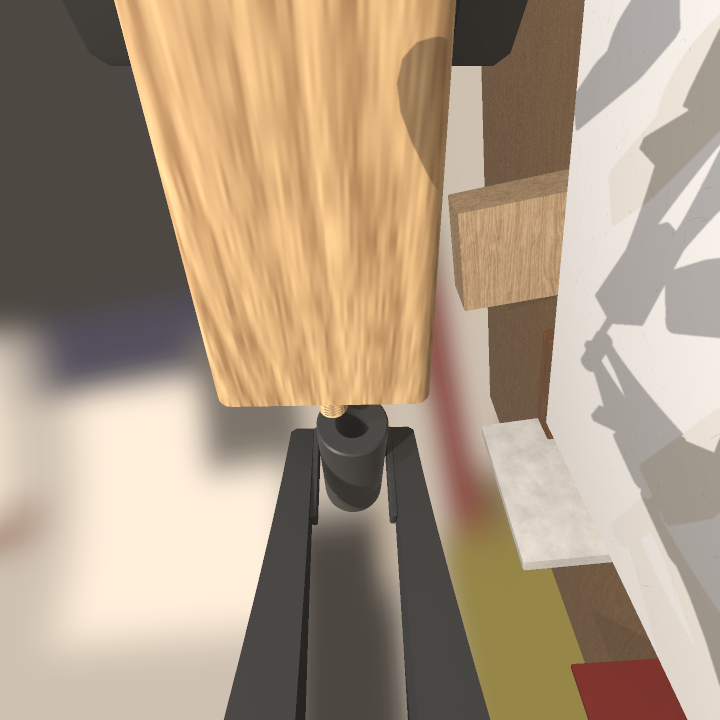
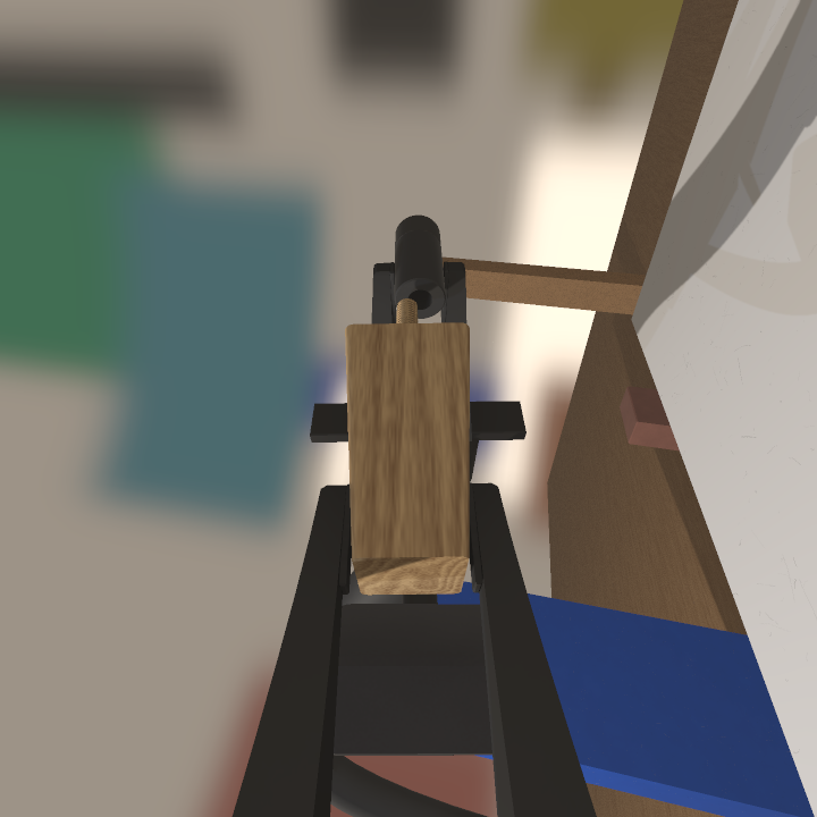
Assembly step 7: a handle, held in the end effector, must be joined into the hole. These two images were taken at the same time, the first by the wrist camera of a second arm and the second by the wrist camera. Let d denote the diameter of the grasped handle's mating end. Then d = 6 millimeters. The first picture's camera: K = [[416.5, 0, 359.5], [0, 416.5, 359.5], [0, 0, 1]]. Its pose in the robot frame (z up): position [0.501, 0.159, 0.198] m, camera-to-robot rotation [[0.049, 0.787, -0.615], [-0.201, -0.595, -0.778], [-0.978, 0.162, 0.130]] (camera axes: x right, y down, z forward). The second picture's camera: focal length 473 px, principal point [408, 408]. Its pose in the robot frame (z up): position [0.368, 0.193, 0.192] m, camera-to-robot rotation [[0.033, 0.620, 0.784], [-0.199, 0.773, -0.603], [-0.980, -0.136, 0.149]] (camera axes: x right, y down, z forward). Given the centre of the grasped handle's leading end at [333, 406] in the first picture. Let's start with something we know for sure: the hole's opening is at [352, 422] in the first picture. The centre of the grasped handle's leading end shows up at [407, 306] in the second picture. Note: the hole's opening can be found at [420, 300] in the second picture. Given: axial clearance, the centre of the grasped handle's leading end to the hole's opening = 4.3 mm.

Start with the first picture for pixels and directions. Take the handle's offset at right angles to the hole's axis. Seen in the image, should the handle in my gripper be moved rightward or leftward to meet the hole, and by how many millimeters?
Rightward, 3.8 mm
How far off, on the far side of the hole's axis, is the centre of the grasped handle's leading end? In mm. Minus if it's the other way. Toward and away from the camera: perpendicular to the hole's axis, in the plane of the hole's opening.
1.5
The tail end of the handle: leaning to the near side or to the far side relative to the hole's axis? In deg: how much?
0°
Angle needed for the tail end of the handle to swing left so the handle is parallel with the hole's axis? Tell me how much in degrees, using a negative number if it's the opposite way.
0
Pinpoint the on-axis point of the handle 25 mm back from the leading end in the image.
[326, 320]
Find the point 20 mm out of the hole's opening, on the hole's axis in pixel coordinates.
[351, 363]
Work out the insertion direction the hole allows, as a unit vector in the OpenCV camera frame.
[-0.01, 0.62, 0.79]
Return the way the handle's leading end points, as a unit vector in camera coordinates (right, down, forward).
[-0.01, 0.62, 0.79]
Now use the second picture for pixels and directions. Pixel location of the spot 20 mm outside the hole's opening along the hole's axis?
[422, 348]
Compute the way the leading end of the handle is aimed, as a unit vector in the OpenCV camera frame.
[-0.01, -0.78, 0.62]
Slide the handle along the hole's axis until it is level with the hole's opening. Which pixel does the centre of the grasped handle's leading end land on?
[407, 296]
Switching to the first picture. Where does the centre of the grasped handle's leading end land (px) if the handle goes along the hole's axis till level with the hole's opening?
[334, 416]
